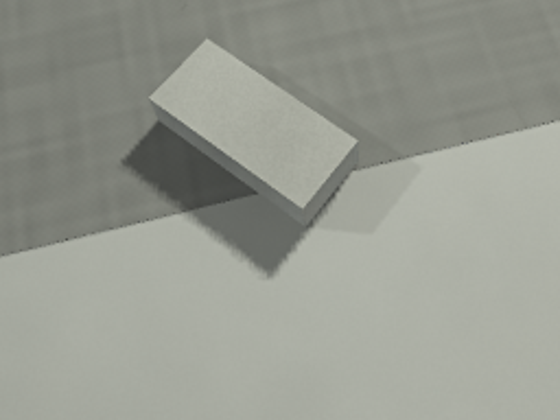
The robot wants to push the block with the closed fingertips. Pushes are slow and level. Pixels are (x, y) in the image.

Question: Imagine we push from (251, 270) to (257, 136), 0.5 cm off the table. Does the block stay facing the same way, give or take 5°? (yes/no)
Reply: no
